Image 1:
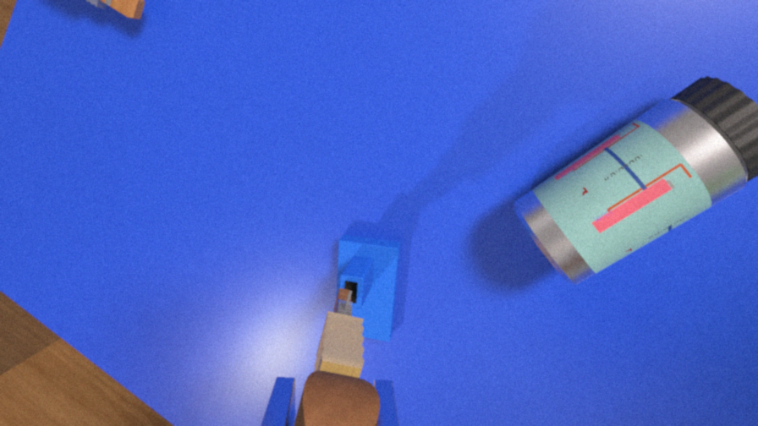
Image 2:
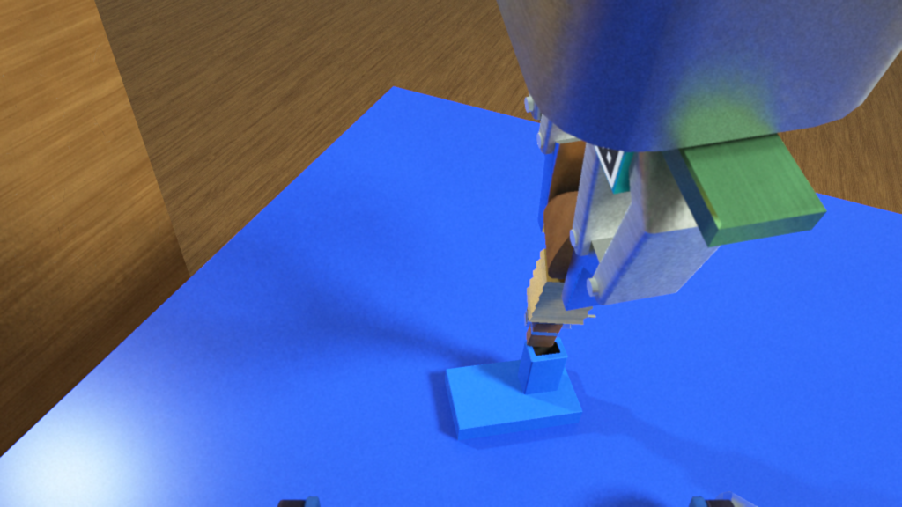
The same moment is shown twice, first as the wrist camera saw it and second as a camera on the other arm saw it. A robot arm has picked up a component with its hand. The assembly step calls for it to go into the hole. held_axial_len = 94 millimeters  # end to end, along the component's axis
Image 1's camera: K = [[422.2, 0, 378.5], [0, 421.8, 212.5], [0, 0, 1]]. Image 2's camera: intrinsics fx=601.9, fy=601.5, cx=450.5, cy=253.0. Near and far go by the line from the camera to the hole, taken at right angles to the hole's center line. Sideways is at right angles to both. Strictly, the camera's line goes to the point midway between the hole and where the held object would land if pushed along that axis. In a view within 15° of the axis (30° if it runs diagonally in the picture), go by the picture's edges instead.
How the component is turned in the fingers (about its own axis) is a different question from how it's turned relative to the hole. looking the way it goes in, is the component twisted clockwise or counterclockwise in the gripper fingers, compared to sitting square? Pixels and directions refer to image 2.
clockwise

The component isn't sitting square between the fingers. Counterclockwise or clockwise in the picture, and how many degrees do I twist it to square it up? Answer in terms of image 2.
Counterclockwise, 11°

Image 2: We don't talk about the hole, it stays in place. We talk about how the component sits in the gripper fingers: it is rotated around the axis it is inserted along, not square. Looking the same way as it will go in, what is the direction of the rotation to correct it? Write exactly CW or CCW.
CCW

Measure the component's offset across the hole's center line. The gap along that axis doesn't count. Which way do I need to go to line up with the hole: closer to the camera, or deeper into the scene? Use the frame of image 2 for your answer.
Closer to the camera.

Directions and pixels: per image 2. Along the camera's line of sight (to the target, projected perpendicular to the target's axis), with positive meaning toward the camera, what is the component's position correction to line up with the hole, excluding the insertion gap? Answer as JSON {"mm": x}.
{"mm": 2}

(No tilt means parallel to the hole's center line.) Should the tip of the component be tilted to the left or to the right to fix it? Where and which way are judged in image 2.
The tip should be tilted to the right.

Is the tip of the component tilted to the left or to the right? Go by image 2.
The tip is tilted to the left.

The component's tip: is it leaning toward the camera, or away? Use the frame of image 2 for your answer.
away

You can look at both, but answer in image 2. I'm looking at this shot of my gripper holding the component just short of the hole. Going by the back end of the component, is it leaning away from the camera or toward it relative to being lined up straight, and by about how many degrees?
Toward the camera, 13°

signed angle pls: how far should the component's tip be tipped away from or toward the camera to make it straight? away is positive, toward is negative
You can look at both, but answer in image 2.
-13°

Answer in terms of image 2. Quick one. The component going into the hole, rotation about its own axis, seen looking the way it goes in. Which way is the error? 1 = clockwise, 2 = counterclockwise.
1

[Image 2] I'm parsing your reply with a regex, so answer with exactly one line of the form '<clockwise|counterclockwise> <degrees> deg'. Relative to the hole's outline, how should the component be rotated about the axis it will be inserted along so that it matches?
counterclockwise 11 deg

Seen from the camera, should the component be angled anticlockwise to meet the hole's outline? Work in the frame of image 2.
Yes

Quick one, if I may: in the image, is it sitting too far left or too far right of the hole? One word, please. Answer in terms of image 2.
left

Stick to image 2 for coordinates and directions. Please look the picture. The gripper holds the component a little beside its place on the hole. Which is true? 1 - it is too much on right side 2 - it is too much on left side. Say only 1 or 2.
2

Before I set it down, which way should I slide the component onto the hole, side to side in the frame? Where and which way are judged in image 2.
Right
